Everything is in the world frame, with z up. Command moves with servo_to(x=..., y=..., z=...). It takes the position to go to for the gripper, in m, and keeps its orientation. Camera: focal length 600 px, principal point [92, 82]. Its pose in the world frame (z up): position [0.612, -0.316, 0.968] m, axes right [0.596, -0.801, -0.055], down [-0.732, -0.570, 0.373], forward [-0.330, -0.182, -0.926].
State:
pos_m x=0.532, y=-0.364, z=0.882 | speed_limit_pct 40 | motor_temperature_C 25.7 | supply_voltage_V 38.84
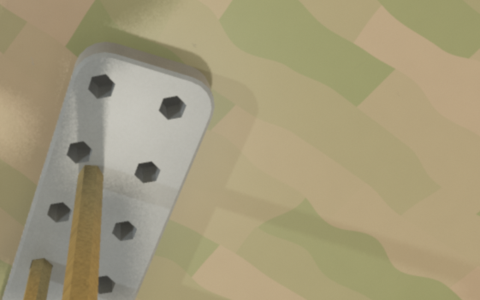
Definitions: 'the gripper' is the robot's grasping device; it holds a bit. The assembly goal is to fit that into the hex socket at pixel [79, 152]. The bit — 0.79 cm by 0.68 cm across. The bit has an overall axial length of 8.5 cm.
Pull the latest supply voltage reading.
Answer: 38.84 V

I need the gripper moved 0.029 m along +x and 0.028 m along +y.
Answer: servo_to(x=0.561, y=-0.336, z=0.882)

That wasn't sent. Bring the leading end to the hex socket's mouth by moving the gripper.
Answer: servo_to(x=0.536, y=-0.357, z=0.882)
